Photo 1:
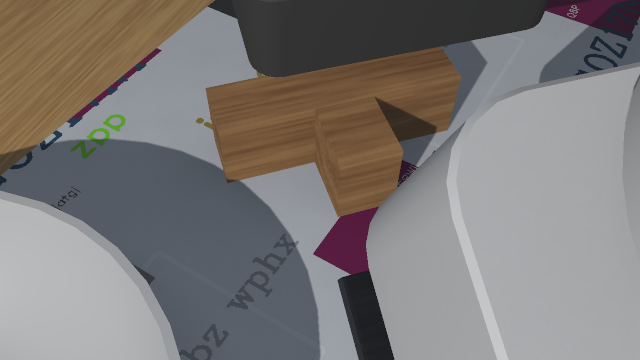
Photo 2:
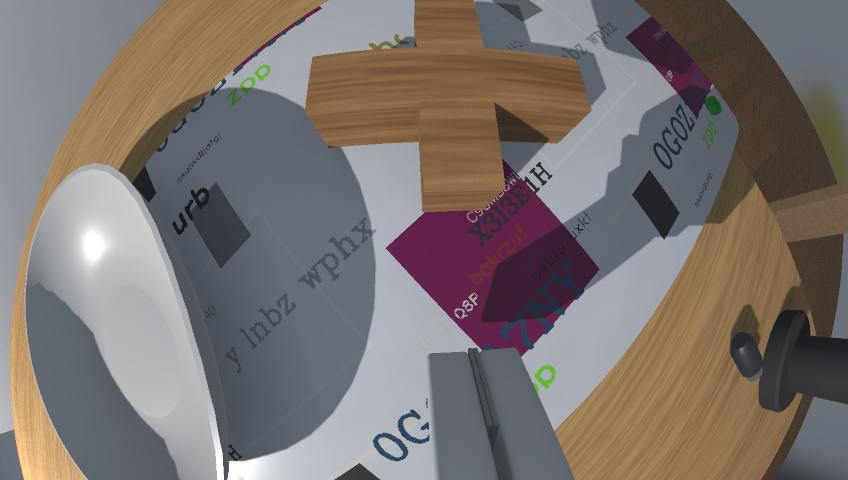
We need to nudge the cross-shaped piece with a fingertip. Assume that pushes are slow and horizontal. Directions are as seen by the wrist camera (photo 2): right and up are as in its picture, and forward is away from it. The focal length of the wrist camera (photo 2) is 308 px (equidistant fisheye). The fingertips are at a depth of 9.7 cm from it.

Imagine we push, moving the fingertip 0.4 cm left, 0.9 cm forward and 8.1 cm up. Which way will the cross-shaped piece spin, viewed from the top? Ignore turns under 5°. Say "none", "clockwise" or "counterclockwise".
none
